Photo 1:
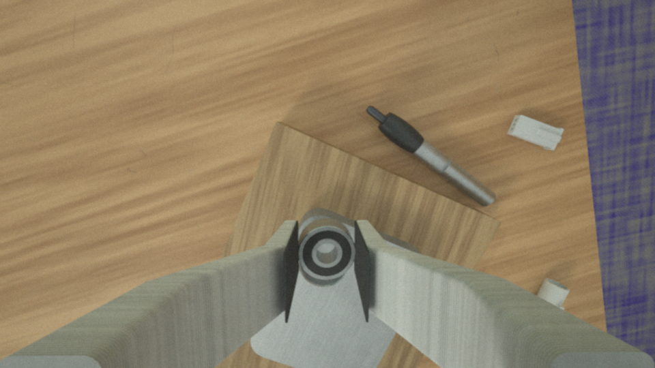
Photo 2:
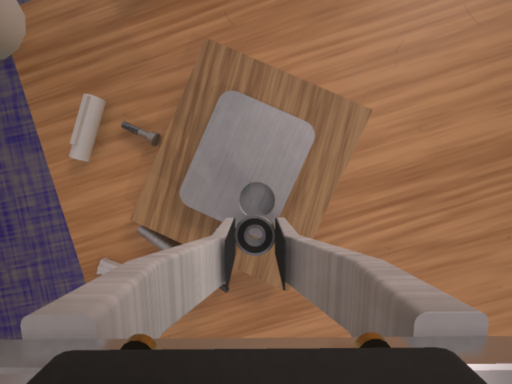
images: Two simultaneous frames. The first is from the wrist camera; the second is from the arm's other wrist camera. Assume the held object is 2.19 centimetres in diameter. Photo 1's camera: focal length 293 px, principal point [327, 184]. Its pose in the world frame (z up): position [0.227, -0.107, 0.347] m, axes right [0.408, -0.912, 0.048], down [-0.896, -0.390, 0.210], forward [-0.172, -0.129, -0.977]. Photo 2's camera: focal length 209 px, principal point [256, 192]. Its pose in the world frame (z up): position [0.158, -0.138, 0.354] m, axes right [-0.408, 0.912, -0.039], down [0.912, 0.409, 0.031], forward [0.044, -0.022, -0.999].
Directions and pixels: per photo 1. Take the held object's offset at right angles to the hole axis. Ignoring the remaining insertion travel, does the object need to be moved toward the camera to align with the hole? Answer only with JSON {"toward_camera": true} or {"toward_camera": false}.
{"toward_camera": false}
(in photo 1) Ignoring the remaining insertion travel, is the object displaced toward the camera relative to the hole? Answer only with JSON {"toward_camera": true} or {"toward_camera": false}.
{"toward_camera": true}
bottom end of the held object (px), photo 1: [325, 243]
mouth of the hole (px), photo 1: [324, 264]
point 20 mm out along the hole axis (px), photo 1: [326, 287]
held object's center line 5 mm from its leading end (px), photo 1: [326, 248]
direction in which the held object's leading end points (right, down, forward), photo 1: [-0.09, -0.20, 0.98]
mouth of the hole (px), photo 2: [256, 200]
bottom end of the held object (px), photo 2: [256, 231]
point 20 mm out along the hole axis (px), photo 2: [255, 203]
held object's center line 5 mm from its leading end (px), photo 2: [255, 233]
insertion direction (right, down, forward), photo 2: [0.04, -0.03, 1.00]
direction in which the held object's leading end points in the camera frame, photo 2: [0.08, -0.04, 1.00]
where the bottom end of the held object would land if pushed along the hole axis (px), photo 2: [257, 226]
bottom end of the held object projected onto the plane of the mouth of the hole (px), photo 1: [323, 230]
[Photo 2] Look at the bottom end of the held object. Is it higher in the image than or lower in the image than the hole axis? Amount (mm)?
lower, 17 mm
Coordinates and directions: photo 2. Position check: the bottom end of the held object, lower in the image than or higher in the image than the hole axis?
lower
